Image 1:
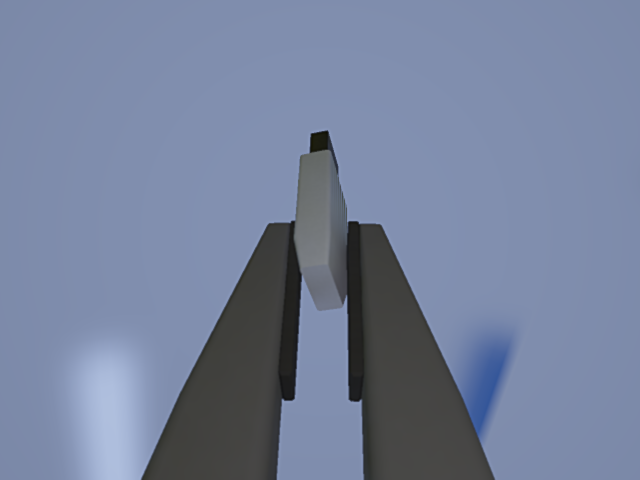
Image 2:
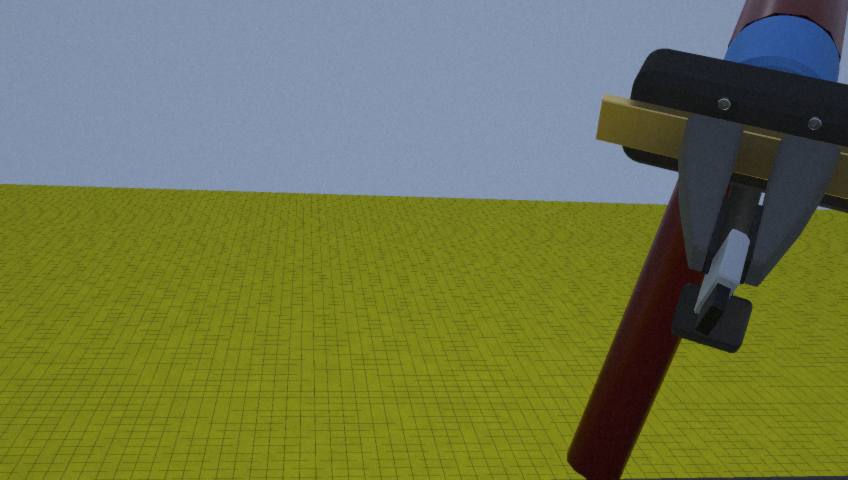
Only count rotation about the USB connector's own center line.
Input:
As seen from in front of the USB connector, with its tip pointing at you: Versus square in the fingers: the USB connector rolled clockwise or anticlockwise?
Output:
Clockwise
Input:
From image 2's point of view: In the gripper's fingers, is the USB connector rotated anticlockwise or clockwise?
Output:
Clockwise
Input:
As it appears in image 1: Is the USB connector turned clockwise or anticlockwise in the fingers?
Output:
Anticlockwise
